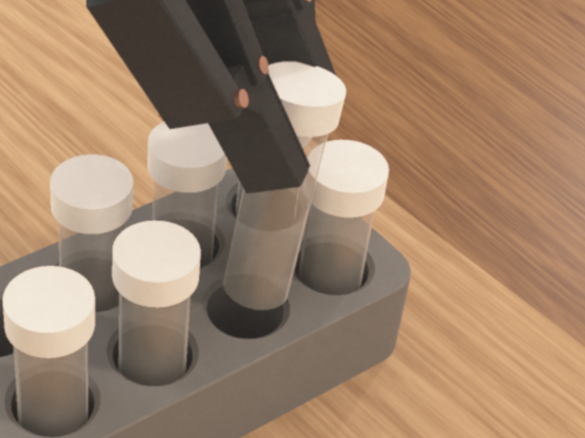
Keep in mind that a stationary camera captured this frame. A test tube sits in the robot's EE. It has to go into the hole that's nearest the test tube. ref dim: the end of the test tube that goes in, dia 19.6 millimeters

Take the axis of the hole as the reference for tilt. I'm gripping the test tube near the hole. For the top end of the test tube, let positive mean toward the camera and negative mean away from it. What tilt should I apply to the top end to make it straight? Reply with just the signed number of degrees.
8
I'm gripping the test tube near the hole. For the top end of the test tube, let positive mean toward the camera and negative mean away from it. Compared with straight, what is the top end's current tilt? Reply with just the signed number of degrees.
-8
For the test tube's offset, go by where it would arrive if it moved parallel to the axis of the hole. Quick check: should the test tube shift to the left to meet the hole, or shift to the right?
It should shift to the left.
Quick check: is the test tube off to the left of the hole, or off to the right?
It's off to the right.
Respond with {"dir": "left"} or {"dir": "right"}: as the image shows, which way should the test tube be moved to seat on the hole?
{"dir": "left"}
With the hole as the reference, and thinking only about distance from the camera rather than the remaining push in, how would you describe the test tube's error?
Further from the camera than the target
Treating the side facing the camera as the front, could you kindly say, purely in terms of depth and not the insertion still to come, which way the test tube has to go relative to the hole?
Toward the front
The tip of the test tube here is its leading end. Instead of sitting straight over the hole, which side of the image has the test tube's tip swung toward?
Left
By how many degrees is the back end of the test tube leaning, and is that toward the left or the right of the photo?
5°, toward the right.
